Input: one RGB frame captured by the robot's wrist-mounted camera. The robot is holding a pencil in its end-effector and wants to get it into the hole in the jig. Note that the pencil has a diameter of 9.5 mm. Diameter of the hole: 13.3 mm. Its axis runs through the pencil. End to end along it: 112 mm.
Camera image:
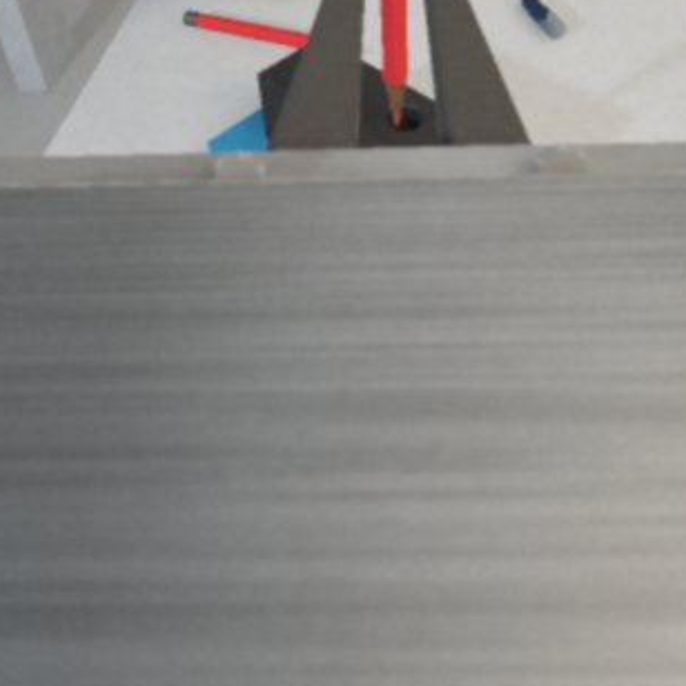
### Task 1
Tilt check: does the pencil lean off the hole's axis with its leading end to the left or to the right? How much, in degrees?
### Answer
0.5 degrees right

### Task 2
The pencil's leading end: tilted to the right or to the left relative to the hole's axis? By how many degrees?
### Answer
0.5 degrees right

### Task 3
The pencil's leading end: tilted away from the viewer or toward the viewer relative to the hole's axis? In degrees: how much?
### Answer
0.9 degrees toward

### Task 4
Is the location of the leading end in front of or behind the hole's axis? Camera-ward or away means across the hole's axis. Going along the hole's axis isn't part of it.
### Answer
In front

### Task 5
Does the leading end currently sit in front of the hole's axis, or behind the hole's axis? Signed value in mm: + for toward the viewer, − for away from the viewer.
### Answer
8.4

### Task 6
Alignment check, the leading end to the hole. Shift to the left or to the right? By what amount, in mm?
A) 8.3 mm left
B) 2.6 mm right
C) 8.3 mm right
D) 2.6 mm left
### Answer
B

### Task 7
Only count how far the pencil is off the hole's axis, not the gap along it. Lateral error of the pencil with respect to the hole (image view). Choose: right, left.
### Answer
Left
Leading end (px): (396, 123)
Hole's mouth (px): (404, 116)
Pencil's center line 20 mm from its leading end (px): (395, 77)
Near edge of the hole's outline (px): (404, 129)
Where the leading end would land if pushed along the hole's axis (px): (397, 133)
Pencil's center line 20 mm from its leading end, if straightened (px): (396, 78)
